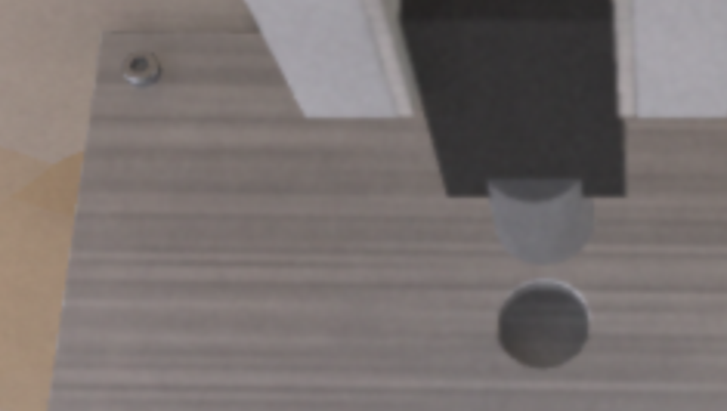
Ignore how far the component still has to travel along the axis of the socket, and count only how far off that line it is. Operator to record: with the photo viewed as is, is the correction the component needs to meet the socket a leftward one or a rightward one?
Leftward
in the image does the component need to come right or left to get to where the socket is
left
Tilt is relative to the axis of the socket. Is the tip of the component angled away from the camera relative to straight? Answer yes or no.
no
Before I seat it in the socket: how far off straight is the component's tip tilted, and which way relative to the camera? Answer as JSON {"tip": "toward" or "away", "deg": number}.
{"tip": "toward", "deg": 2.8}
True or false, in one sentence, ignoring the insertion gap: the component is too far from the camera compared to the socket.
True, it is too far from the camera.
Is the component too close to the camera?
No.
